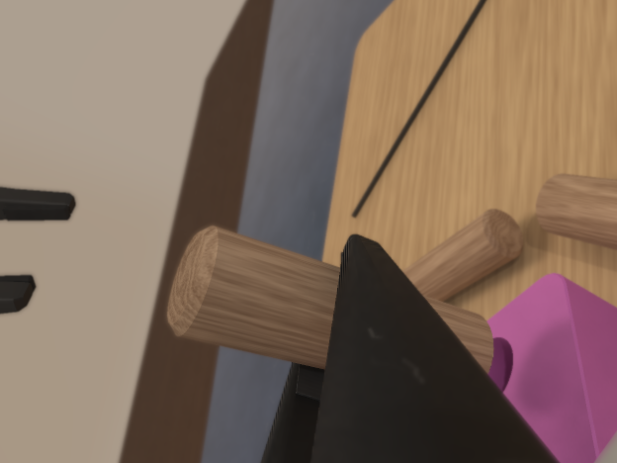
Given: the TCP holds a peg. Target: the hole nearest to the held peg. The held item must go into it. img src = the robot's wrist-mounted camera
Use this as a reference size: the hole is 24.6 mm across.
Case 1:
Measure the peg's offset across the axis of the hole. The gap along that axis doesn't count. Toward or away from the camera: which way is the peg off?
Toward the camera

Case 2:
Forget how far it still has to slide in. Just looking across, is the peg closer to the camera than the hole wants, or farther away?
closer

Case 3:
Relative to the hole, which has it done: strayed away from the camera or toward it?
toward

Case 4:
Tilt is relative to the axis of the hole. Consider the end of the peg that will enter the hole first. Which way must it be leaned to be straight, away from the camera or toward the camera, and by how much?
Toward the camera, 10°

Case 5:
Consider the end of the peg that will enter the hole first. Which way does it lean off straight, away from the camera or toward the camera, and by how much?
Away from the camera, 10°

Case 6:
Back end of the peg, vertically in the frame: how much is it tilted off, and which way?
8°, down

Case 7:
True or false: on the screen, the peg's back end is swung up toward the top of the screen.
False

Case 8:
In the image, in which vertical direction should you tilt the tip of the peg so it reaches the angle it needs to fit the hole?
Down
